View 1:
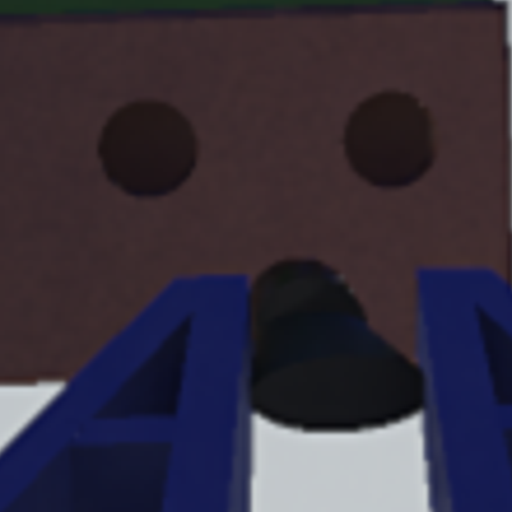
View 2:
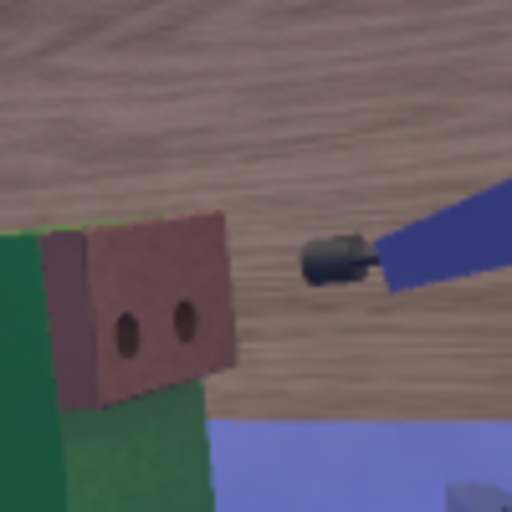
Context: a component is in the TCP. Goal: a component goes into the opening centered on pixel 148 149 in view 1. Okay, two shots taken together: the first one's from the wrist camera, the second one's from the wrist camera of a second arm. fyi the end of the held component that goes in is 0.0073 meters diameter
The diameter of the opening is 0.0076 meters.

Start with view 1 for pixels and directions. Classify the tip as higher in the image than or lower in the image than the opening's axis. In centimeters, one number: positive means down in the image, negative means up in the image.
0.87
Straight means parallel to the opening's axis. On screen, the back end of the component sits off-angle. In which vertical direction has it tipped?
Down
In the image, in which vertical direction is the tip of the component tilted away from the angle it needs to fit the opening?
Up
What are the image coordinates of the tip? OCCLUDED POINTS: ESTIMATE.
[298, 311]
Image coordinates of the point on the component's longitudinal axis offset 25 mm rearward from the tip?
[341, 390]
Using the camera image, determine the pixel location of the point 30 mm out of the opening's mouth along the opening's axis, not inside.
[156, 181]
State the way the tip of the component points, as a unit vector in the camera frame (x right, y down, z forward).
[-0.16, -0.15, 0.98]
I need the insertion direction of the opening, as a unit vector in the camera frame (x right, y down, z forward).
[-0.14, -0.10, 0.98]
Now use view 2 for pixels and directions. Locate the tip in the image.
[310, 263]
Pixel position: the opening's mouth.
[185, 321]
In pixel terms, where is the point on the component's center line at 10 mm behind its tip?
[369, 256]
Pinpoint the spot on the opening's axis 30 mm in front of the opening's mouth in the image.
[346, 313]
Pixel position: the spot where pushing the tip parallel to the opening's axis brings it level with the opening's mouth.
[153, 274]
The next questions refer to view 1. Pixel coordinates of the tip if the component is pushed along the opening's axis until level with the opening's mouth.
[269, 260]
